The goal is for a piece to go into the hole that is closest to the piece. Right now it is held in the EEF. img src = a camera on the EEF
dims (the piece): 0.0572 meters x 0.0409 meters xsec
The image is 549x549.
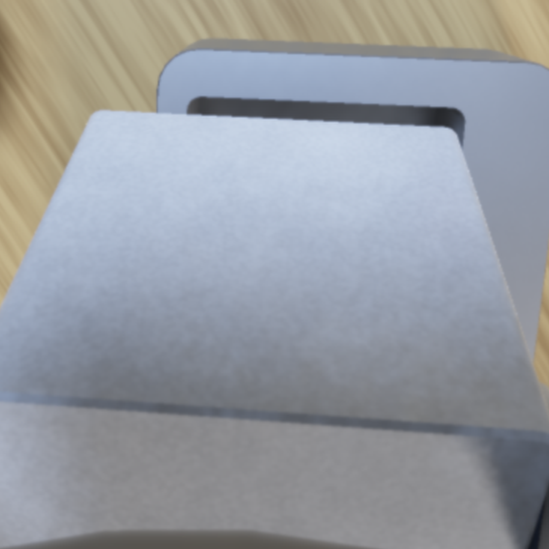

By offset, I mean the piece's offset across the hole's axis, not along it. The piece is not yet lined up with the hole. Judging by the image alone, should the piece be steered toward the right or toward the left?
Toward the right

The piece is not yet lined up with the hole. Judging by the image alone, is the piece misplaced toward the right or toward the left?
Toward the left

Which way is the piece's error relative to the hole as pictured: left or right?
Left

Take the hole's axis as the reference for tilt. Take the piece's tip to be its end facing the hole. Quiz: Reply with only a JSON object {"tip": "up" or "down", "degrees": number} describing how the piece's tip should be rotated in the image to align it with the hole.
{"tip": "down", "degrees": 18}

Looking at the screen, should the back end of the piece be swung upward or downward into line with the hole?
upward

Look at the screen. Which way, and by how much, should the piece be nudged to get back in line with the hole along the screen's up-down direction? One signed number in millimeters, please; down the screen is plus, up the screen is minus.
+6.0 mm

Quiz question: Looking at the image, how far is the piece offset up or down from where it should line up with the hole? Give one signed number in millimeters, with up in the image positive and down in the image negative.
+6.0 mm
